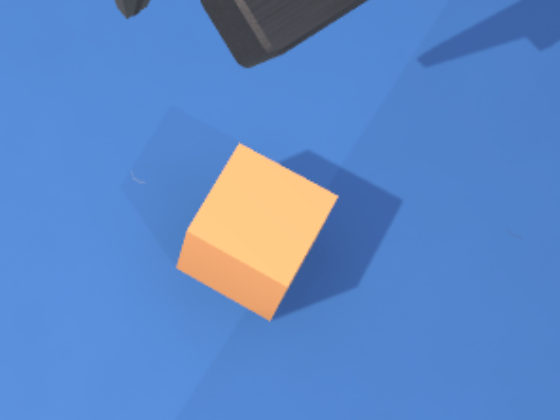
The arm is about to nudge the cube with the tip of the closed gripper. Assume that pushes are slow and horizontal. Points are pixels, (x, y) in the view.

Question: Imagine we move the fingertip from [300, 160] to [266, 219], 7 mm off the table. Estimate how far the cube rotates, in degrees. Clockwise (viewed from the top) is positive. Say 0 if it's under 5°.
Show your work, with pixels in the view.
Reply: In the view, it goes mostly down.
The center of mass is at [254, 233]. Projected to the push's height, it's at [249, 246].
The push's line passes through the center of mass.
Pushing down, through the center of mass, slides it with almost no turn.
Answer: 0
